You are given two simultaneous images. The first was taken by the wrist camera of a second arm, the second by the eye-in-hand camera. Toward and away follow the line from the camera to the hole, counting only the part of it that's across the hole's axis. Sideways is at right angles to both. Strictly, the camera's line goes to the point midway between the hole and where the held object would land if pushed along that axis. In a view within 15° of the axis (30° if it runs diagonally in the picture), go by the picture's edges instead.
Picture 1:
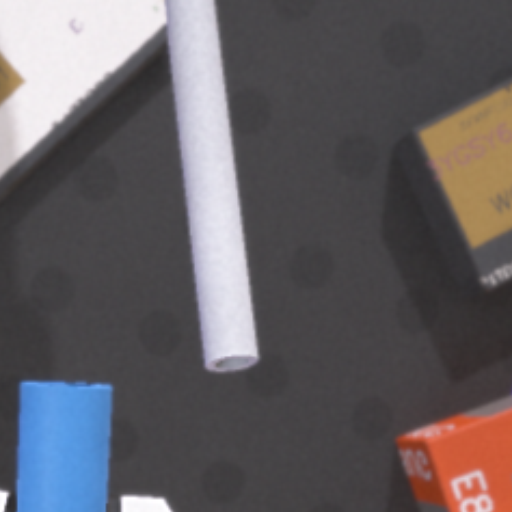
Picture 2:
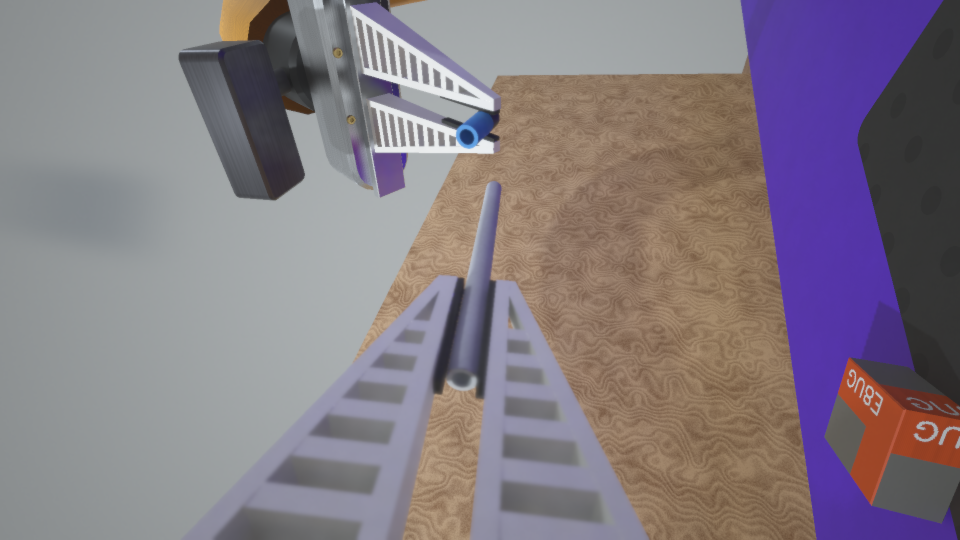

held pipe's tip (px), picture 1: [231, 363]
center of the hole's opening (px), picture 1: [66, 384]
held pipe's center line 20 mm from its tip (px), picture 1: [213, 206]
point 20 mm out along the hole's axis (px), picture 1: [74, 189]
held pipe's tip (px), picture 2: [493, 188]
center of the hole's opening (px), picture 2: [466, 137]
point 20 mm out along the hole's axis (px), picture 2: [444, 157]
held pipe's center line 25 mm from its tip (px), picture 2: [489, 213]
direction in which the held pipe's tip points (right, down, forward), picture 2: [0.10, -0.50, 0.86]
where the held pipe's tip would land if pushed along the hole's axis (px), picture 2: [496, 185]
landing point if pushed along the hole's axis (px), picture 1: [230, 387]
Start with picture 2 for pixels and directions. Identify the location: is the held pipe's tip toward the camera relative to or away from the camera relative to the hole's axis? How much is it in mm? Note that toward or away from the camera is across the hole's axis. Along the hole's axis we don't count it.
6 mm away
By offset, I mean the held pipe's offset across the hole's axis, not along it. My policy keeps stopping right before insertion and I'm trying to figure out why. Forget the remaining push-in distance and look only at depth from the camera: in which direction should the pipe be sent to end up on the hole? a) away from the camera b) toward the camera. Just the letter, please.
b
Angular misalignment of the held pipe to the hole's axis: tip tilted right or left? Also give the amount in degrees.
8 degrees left
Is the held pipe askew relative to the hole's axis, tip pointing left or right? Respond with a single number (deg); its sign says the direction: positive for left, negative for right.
+8
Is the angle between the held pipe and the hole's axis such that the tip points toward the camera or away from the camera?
away
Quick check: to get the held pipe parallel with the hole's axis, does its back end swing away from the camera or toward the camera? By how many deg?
18 degrees away
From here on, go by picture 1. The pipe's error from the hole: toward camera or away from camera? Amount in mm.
Away from camera, 13 mm.
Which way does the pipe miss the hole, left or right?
right
